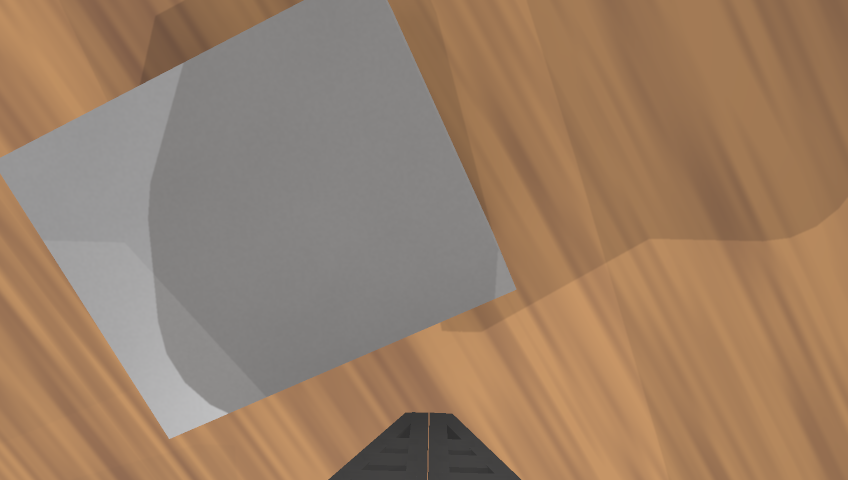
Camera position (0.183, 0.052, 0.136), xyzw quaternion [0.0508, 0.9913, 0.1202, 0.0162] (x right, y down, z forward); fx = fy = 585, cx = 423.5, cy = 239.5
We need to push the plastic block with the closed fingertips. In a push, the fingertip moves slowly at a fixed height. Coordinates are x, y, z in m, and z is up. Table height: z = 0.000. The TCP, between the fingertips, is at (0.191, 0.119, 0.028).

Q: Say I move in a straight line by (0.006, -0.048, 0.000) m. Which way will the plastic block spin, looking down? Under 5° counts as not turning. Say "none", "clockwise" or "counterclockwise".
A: counterclockwise
